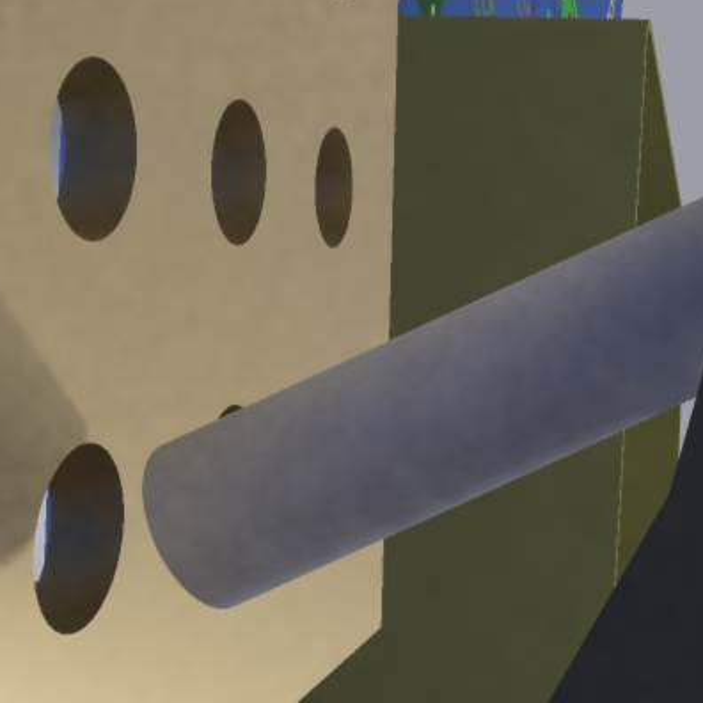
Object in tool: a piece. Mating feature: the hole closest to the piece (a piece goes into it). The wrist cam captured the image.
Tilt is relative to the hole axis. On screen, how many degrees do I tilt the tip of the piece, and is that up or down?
24°, up
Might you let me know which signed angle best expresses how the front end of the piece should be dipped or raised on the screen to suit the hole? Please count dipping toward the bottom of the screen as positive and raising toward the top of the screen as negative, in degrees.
-24°
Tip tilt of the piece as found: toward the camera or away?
As found, the tip is tilted 10° away from the camera.
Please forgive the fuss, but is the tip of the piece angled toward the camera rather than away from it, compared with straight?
No
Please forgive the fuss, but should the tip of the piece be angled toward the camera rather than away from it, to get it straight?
Yes
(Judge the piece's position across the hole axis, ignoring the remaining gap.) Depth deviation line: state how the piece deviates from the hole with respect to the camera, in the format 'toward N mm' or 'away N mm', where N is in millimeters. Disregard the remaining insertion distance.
away 1.7 mm
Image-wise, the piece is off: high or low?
High
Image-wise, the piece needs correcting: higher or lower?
Lower
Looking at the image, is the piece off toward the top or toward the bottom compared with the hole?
It's off toward the top of the image.
